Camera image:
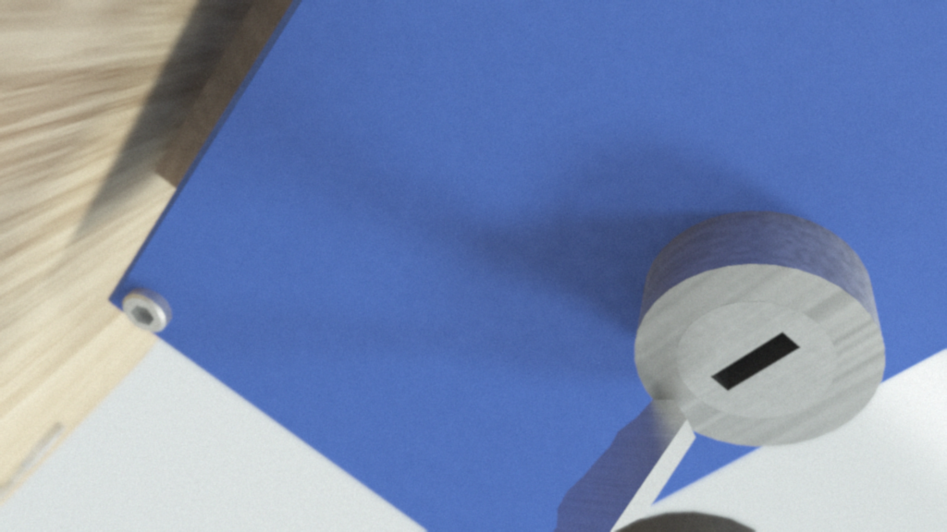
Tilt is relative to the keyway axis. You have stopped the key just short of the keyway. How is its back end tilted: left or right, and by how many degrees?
Left, 21°
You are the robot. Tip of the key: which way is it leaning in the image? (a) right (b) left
a
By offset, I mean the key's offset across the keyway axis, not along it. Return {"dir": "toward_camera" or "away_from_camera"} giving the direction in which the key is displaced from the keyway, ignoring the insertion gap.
{"dir": "away_from_camera"}
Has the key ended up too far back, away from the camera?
Yes
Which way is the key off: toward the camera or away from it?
Away from the camera, 6.5 mm.
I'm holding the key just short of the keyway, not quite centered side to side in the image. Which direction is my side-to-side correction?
Rightward.
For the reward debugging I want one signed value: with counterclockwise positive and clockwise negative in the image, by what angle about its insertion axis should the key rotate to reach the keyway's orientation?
21°
